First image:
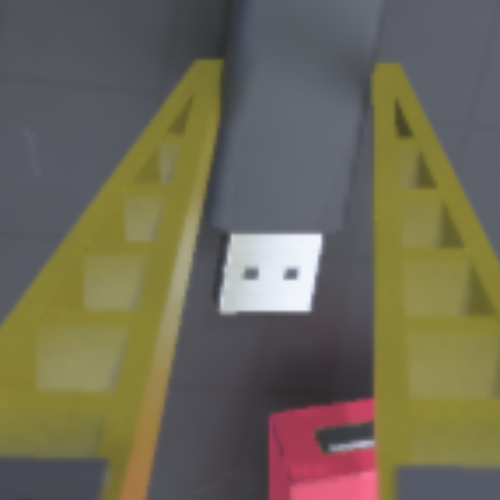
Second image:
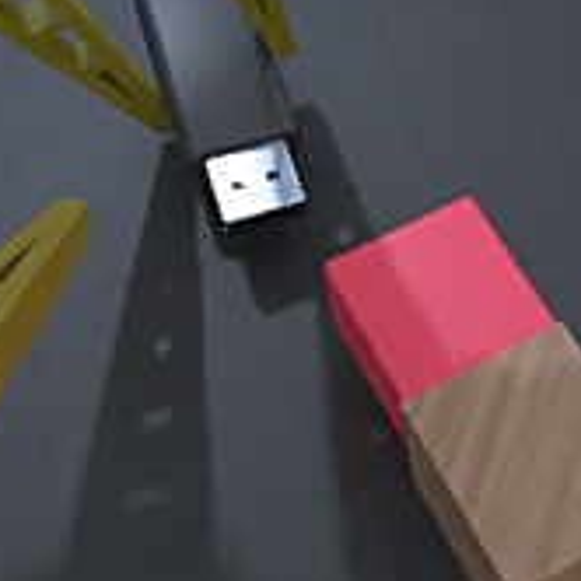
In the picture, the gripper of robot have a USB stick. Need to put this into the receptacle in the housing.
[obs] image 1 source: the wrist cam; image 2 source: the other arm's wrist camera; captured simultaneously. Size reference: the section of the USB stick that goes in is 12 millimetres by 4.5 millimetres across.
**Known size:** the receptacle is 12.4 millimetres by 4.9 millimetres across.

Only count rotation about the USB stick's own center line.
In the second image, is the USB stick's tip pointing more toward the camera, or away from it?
toward

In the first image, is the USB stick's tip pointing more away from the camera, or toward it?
away

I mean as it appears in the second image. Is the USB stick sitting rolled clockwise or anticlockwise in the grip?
clockwise

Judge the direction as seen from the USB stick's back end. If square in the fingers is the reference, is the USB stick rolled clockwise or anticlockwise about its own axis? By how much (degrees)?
anticlockwise, 17 degrees
